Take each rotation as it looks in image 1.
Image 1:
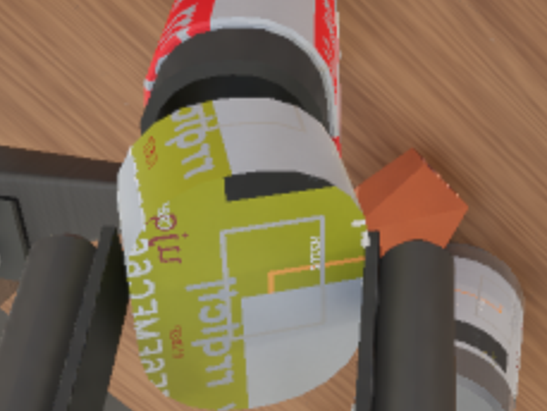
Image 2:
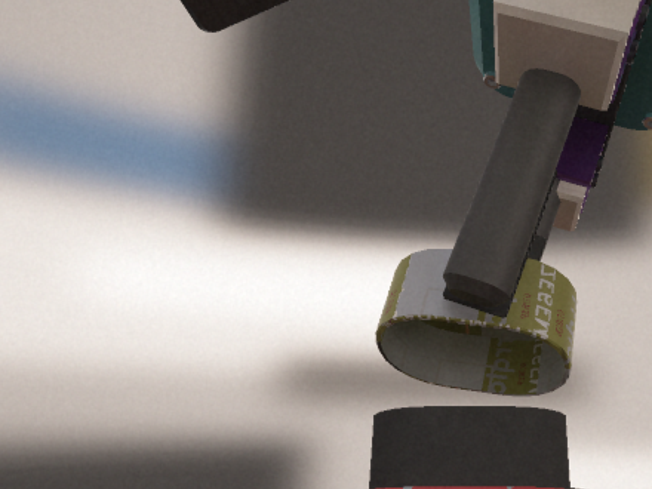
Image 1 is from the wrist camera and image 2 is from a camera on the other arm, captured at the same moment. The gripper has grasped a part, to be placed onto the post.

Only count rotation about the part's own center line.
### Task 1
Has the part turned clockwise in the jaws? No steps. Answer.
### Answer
Yes
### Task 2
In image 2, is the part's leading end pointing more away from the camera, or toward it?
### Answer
Toward
